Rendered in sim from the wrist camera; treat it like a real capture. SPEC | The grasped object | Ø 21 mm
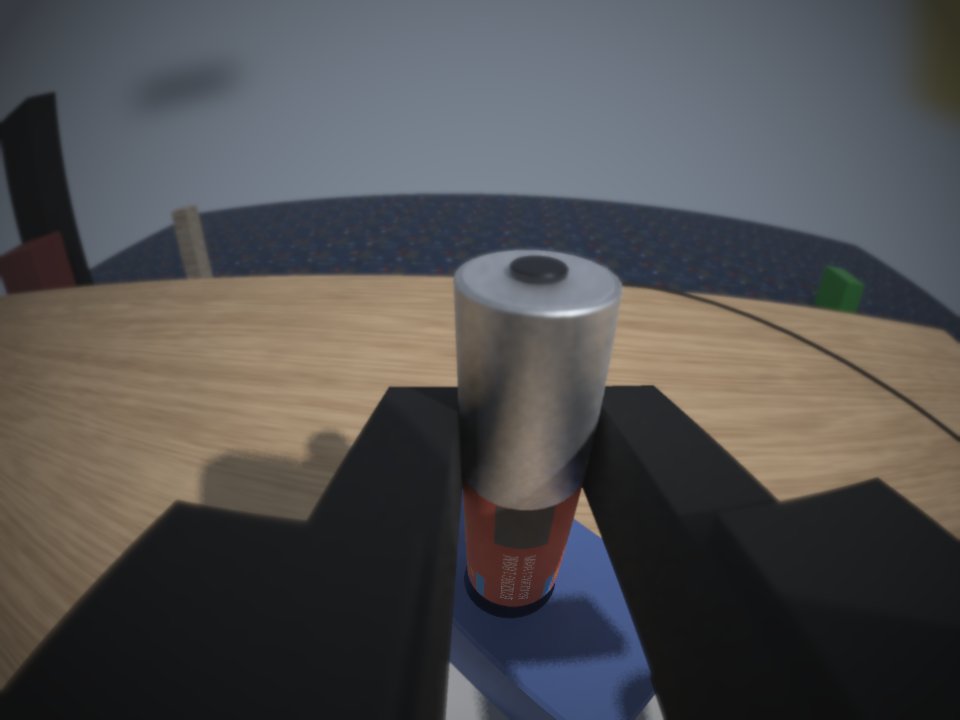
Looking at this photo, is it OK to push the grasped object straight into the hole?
Yes. It's lined up and straight, so guide it straight in.
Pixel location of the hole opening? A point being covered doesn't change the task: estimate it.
[509, 577]
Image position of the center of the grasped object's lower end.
[512, 567]
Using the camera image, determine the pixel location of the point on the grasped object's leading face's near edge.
[507, 606]
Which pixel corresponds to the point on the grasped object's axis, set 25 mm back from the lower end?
[519, 504]
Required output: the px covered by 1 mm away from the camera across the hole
3.5
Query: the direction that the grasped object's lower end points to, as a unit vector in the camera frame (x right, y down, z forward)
[0.00, 0.84, 0.54]
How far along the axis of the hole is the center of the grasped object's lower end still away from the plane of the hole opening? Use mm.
6.0 mm
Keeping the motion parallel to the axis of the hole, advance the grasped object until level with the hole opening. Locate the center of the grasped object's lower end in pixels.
[511, 578]
